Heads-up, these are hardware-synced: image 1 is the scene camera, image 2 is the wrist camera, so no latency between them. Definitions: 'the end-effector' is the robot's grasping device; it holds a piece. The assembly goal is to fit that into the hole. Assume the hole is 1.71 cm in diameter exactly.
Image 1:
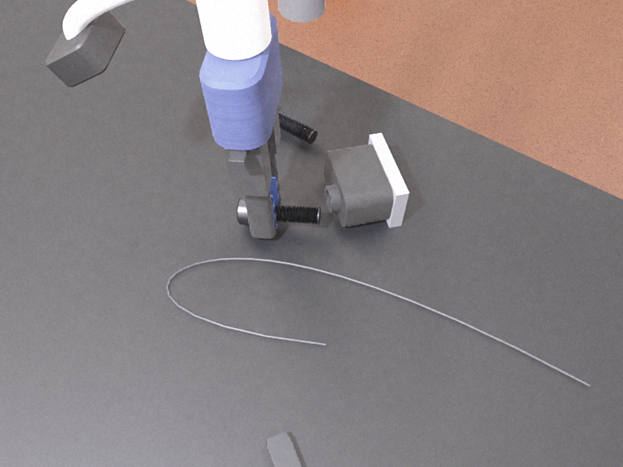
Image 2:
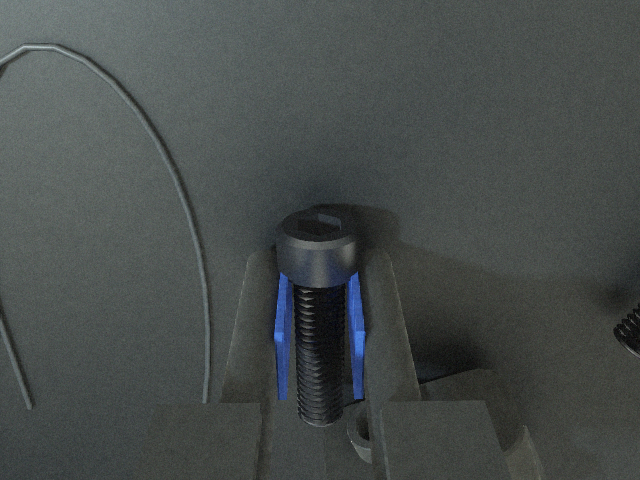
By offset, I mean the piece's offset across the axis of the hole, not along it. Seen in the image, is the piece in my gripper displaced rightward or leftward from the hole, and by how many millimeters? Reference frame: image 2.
Leftward, 16.0 mm
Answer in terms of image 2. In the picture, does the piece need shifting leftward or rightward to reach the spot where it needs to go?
It needs shifting rightward.
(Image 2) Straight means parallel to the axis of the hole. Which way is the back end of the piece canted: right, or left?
It's canted right.
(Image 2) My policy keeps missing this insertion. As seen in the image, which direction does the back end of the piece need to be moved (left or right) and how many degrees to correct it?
Left, 22 degrees
